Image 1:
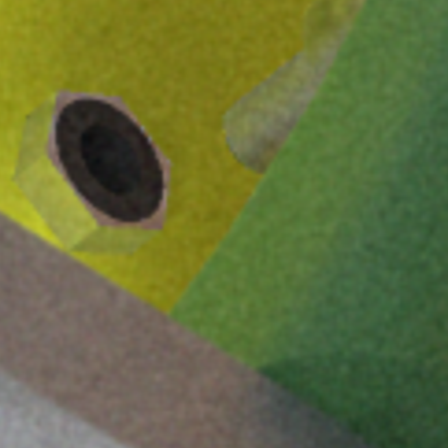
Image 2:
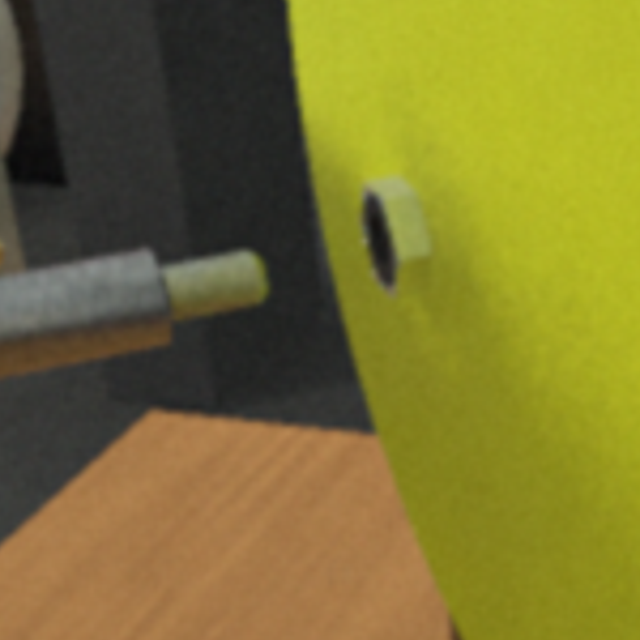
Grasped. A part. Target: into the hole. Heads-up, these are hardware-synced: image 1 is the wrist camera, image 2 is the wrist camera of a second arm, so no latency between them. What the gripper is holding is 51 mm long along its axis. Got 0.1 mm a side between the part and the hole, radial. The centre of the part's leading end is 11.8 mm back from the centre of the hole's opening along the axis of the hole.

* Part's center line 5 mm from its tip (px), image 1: (294, 108)

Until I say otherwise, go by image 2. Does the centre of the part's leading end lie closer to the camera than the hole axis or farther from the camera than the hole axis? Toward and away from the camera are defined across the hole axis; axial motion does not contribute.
Farther

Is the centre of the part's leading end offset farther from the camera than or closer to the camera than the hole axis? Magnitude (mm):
5.5 mm farther
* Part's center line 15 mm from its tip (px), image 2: (118, 303)
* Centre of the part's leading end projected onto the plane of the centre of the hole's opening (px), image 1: (136, 230)
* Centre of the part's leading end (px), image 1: (246, 145)
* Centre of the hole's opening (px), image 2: (379, 240)
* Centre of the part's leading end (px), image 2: (261, 275)
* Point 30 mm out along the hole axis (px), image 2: (91, 297)
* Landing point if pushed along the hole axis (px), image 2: (368, 254)
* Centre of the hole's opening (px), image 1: (110, 159)
